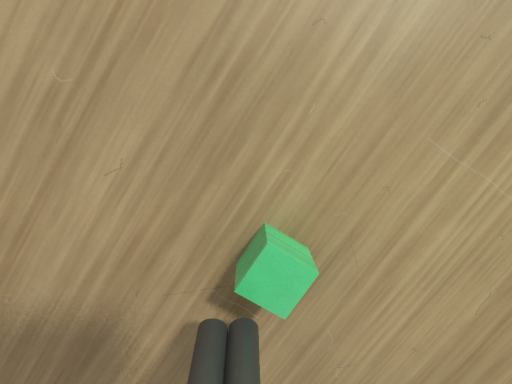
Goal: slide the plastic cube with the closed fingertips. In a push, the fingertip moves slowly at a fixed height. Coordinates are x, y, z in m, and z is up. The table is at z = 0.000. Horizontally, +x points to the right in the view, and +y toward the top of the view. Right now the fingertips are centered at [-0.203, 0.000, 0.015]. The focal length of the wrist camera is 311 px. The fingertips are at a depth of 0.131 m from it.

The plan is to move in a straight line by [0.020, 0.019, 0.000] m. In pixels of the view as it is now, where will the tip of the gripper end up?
[276, 295]

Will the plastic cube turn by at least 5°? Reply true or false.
true

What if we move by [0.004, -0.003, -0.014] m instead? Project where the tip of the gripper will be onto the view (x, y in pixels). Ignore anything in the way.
[239, 320]
